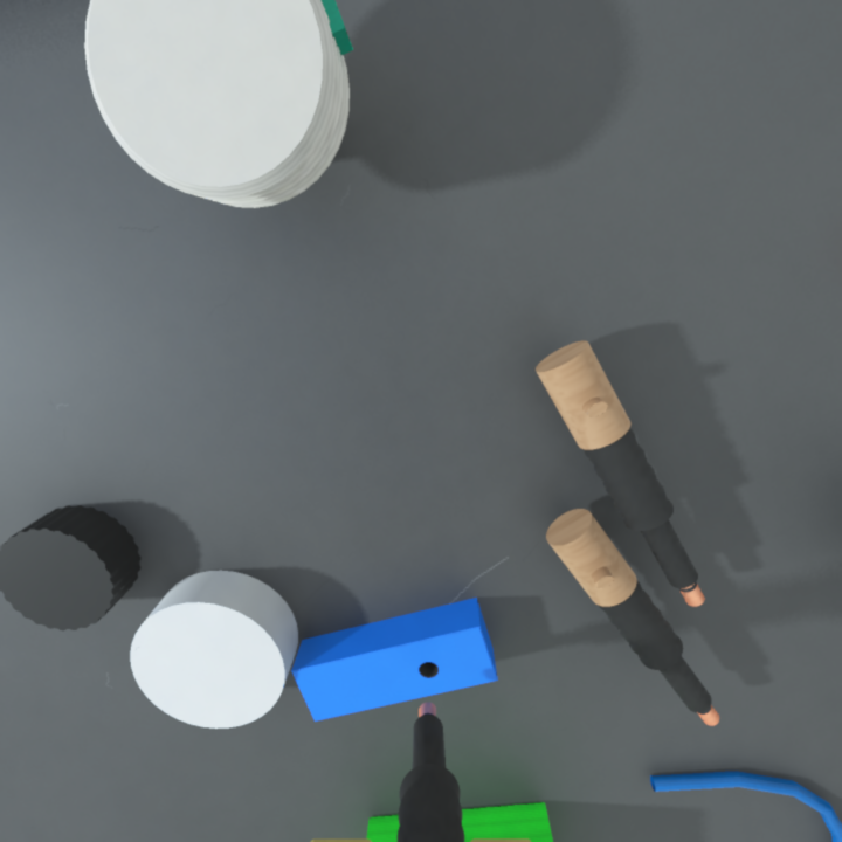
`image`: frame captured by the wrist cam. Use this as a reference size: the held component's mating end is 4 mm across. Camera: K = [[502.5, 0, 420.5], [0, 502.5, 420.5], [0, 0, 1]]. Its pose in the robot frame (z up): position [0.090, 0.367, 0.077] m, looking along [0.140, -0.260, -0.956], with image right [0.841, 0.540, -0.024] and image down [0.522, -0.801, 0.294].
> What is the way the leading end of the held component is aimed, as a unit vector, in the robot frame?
[0.14, -0.26, -0.96]

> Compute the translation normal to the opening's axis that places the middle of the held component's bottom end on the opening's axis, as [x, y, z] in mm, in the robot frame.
[-0.8, 1.4, 0.0]

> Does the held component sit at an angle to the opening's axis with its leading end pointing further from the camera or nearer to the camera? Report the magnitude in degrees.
17 degrees further

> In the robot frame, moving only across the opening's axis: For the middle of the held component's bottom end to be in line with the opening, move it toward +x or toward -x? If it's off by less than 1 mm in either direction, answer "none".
none

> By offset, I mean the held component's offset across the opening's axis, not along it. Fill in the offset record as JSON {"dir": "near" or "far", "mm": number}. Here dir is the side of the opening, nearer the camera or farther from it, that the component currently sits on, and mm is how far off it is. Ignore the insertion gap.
{"dir": "far", "mm": 1.6}

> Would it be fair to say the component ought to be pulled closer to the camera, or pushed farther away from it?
pulled
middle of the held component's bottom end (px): [427, 710]
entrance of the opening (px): [428, 670]
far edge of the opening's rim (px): [428, 677]
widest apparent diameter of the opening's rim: 18 px
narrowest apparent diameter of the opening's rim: 15 px
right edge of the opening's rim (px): [437, 670]
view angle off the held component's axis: 30 degrees
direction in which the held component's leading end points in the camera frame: [0.00, 0.00, 1.00]
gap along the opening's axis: 10.3 mm
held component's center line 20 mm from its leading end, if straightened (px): [426, 798]
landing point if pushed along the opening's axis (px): [428, 675]
